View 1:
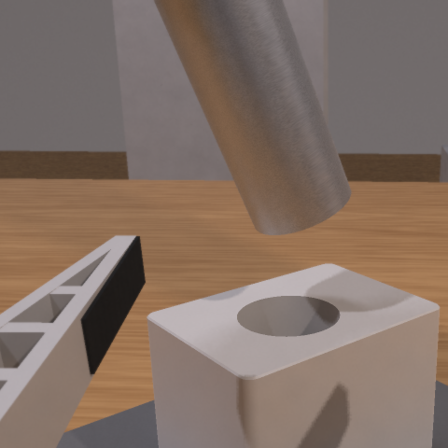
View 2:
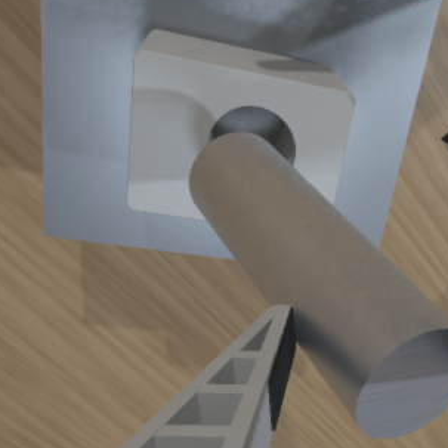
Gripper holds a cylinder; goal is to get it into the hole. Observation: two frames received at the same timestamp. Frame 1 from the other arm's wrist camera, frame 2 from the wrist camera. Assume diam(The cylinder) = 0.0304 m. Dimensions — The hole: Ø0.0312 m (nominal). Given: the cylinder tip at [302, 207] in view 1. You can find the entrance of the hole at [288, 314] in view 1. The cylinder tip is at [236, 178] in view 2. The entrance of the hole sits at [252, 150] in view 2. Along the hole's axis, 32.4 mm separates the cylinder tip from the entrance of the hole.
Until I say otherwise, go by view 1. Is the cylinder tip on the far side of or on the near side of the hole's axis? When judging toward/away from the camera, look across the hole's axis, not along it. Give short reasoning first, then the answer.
View 1: leading end at [302, 207], hole at [288, 314]
View 2: leading end at [236, 178], hole at [252, 150]
Let g be the gap along the axis, d the offset away from view 1's camera, and s the offset to the right in view 1
s ≈ 4.5 mm
In view 1 it looks 31.5 mm out along the axis: 0.92 g + 0.4 d = 31.5
In view 2 it looks -6.3 mm across the axis (right is positive): -0.81 d - 0.58 s = -6.3
Solving: g = 32.3 mm, d = 4.6 mm
Answer: Far side
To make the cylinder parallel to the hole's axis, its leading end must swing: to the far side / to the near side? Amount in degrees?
Near side, 10°
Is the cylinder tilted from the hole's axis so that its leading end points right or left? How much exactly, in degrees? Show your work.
Leading end at [302, 207]
50 mm back along its center line: [236, 42]
If it were straight, that would be at [300, 28]
The difference has a component of 63.4 px left
At about 3.78 px/mm, that's 63.4 / 3.78 = 16.8 mm
Its tail end leans asin(16.8 / 50) = 20° that way, so its leading end points right
Answer: Right, 20°
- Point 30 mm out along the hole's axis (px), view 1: [287, 219]
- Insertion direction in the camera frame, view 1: [-0.01, 0.94, 0.34]
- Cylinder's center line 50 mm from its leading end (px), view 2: [307, 260]
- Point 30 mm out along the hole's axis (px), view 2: [256, 177]
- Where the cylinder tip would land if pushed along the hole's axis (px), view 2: [234, 149]
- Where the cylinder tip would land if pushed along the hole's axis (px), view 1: [303, 308]
